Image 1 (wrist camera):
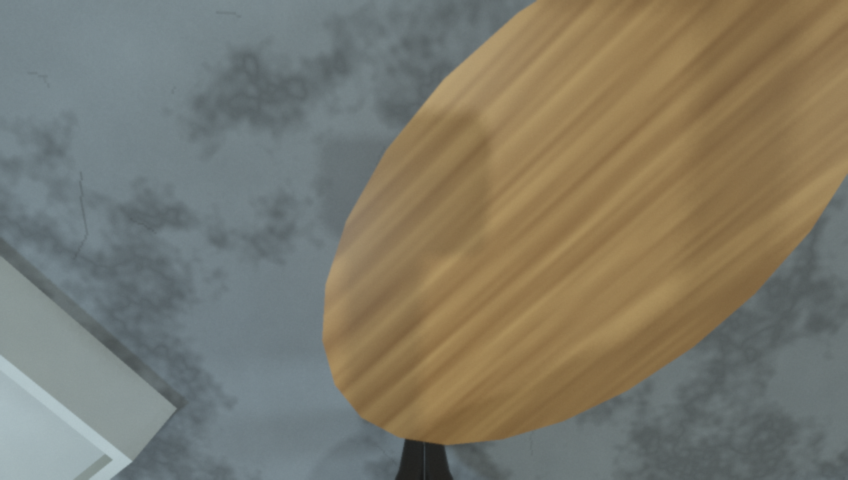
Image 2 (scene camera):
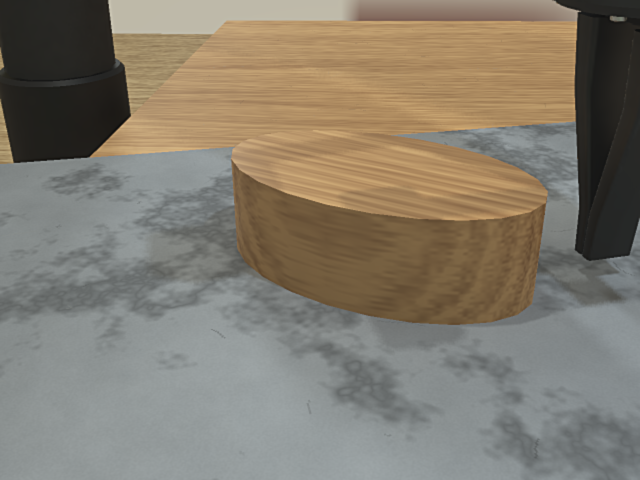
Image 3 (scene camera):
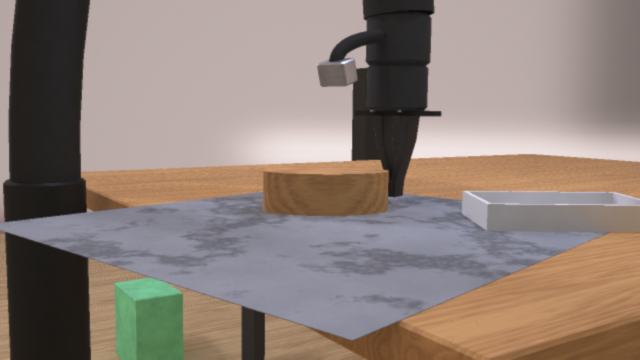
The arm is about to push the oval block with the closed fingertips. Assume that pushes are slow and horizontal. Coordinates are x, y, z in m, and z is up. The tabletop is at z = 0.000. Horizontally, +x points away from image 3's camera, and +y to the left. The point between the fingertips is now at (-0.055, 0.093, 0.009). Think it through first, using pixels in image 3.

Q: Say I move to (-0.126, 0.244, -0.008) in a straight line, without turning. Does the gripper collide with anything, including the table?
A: Path of the gripper's tip: (394, 196) to (253, 220)
Height above the table: 0.009 m to -0.008 m
After 0.022 m, a finger hits the oval block at (376, 177).
Answer: Yes.
